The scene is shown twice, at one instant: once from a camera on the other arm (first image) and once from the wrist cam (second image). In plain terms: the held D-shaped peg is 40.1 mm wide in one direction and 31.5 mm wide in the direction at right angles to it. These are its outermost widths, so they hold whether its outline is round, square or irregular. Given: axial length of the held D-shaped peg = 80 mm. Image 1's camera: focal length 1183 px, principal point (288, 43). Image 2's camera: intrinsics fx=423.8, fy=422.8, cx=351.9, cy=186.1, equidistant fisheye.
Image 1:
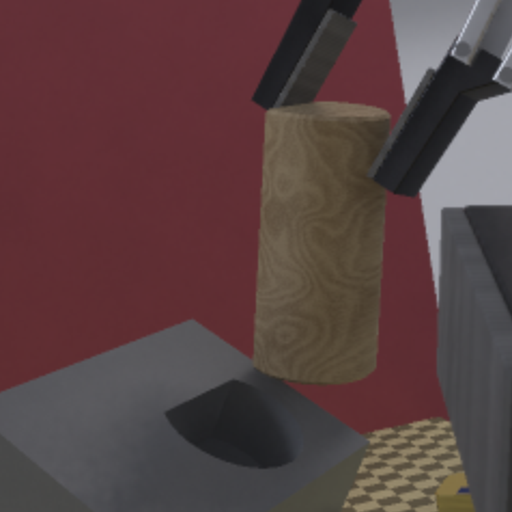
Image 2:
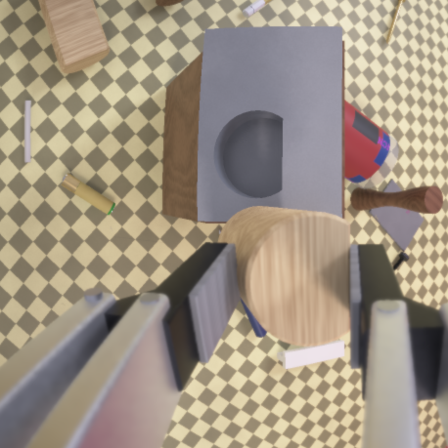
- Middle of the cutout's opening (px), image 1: (233, 418)
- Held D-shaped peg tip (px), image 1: (311, 363)
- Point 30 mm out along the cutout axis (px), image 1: (268, 326)
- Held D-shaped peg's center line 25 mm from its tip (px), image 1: (316, 284)
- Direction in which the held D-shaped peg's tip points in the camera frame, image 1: [-0.05, 1.00, 0.07]
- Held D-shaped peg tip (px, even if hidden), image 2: (259, 249)
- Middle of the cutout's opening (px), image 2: (256, 153)
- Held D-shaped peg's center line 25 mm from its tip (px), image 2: (271, 256)
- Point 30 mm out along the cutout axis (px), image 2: (245, 146)
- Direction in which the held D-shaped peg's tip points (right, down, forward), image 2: [-0.41, 0.02, 0.91]
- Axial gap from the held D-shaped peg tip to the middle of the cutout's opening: 4 mm
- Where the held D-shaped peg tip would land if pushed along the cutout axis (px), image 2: (260, 248)
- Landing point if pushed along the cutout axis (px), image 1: (307, 373)
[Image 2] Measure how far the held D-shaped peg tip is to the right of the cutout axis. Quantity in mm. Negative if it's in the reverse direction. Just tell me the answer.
2
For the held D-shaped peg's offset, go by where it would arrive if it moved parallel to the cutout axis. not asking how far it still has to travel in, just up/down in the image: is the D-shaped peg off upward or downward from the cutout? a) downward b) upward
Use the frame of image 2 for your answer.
a
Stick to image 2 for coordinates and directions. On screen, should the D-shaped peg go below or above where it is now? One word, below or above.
above
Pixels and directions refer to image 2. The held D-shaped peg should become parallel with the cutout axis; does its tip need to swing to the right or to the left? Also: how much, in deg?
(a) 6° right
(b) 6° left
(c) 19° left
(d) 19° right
d
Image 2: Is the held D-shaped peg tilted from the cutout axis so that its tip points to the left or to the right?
Left
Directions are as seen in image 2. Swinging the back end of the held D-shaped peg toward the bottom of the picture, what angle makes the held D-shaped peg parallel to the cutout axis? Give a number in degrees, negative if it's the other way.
0
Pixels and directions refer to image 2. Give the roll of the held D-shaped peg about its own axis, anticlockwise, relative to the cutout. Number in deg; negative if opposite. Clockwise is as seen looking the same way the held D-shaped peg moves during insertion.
0
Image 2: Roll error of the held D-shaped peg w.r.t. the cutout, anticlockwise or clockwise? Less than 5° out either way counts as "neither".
neither
